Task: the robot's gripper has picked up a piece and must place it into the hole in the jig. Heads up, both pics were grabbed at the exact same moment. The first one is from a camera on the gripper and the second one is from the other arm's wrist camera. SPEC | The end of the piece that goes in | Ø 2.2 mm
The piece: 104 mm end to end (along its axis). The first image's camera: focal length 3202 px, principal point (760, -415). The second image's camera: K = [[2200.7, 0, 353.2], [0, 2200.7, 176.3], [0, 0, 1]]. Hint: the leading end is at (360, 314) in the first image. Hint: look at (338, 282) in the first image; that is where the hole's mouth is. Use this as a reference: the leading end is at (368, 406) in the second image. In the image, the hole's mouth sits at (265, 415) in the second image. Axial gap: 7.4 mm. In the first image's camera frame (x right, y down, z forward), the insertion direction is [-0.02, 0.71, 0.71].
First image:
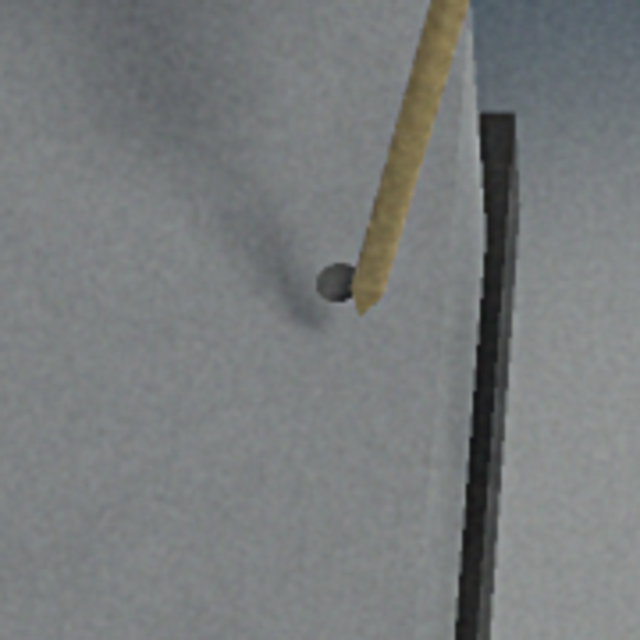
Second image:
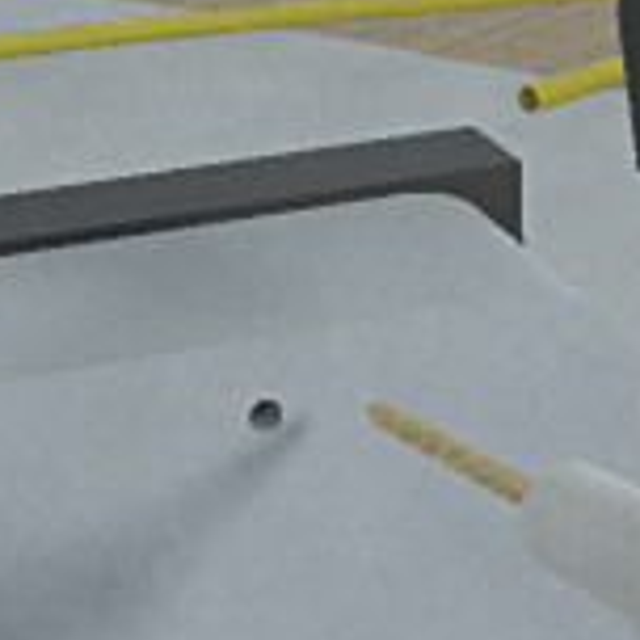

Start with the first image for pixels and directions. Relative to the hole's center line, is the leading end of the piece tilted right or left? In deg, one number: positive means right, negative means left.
-12
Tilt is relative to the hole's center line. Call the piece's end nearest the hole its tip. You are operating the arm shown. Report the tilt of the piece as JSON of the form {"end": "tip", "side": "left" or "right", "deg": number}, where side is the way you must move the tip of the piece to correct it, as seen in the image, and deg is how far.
{"end": "tip", "side": "right", "deg": 12}
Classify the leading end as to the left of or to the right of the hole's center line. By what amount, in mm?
1.2 mm right
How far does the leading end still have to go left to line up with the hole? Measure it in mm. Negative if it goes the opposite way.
1.2
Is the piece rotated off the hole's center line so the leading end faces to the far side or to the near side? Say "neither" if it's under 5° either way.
neither
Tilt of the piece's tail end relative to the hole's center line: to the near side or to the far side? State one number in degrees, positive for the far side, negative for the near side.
-4
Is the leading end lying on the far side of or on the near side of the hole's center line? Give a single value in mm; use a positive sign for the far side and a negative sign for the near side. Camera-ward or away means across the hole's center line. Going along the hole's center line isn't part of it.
-7.5
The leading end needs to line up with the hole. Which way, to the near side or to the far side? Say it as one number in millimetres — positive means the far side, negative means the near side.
7.5
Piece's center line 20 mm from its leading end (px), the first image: (408, 147)
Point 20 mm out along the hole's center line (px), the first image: (316, 111)
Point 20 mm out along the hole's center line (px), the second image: (336, 513)
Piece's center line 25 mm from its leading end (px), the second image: (477, 466)
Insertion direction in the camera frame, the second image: [-0.32, -0.29, 0.90]
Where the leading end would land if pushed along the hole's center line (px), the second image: (341, 374)
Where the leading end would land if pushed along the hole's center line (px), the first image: (367, 374)
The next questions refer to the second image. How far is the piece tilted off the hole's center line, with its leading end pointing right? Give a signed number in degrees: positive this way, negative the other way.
0
